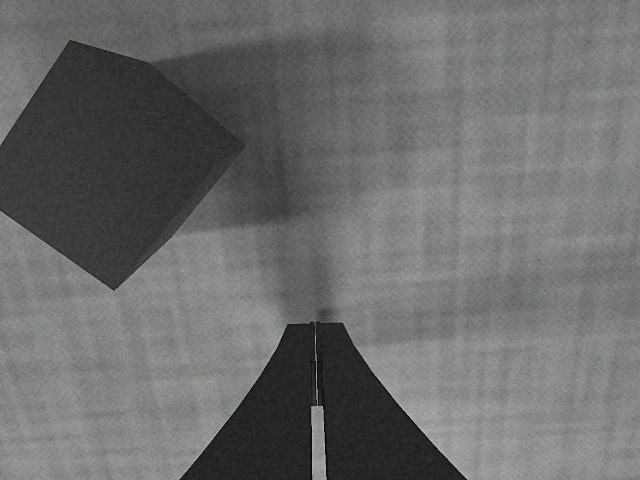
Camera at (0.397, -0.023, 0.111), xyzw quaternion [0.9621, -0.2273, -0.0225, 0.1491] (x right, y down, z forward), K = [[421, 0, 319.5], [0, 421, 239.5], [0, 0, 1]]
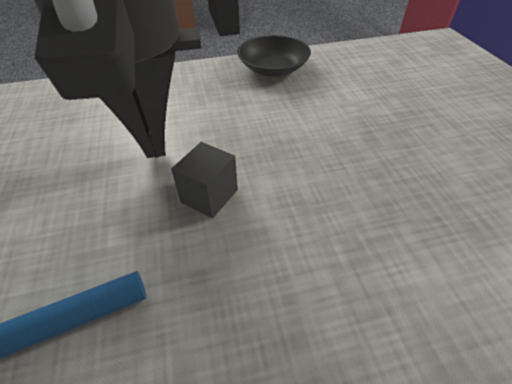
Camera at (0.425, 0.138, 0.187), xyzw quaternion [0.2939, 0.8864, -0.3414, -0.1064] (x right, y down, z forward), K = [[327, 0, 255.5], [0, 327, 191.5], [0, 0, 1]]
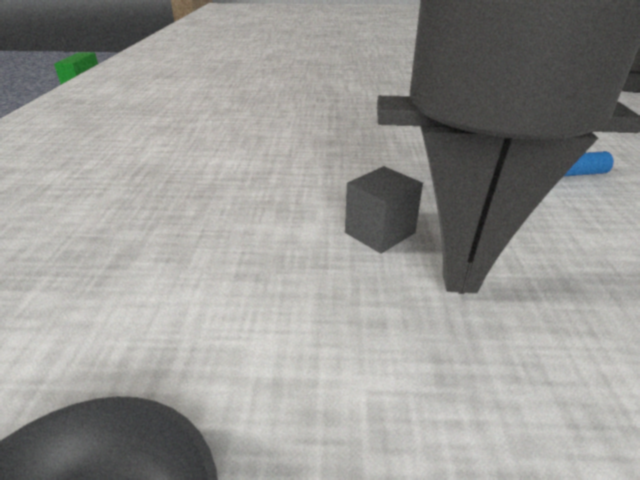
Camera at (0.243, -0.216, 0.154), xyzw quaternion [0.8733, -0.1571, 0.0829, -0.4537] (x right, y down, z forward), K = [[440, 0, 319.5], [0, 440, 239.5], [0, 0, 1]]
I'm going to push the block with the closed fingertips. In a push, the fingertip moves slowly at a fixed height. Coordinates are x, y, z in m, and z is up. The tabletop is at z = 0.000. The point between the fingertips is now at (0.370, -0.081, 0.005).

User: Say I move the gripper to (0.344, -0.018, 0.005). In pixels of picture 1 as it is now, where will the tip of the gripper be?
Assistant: (110, 189)

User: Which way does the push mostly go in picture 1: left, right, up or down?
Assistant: left

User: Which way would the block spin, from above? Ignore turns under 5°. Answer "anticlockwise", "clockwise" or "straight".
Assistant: clockwise

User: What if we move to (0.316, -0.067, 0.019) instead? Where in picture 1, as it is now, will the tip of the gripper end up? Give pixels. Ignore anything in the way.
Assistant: (102, 414)

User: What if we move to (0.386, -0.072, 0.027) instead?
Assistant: (363, 335)

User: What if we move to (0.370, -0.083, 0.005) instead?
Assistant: (319, 347)

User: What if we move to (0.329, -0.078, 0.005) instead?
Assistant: (185, 390)
